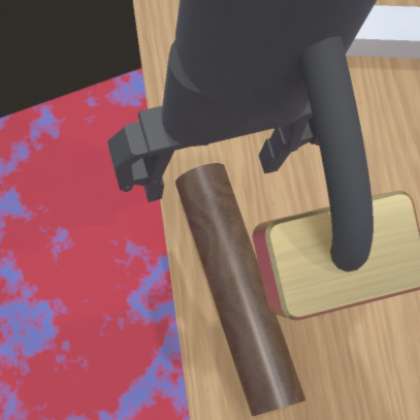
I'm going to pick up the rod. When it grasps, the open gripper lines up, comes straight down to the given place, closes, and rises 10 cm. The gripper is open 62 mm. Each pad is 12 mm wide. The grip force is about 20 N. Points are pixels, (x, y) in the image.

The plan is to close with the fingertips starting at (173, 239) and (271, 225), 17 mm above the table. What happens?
It's held firmly, and lifts cleanly.
